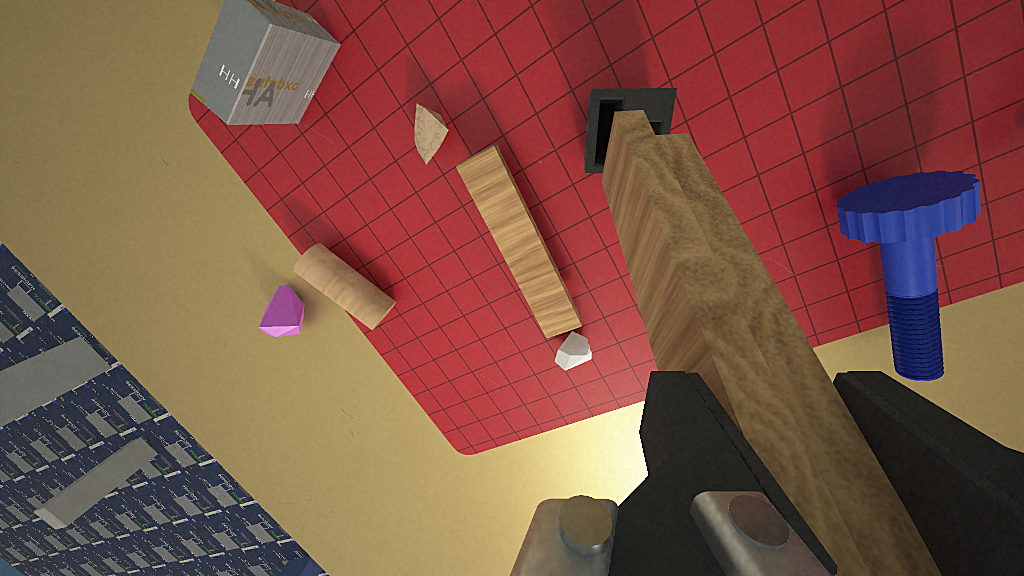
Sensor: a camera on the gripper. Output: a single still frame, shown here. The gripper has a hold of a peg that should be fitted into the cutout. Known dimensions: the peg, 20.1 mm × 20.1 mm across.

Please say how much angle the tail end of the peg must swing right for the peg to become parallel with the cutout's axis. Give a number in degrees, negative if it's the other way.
-11.1
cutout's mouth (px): (628, 133)
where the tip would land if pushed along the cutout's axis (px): (630, 138)
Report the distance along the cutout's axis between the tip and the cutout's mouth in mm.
Hard to tell when looking along the axis: about 22 to 37 mm. A side view would settle it.
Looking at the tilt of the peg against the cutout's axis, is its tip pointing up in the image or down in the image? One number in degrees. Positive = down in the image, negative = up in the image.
-29.1
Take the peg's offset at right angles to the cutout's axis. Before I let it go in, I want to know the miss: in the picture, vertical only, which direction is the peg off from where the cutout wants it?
Down
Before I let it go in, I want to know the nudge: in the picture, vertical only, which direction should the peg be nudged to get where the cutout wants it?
Up
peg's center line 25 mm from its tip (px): (673, 209)
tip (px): (644, 144)
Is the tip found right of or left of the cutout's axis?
right
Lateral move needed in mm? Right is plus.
-1 mm
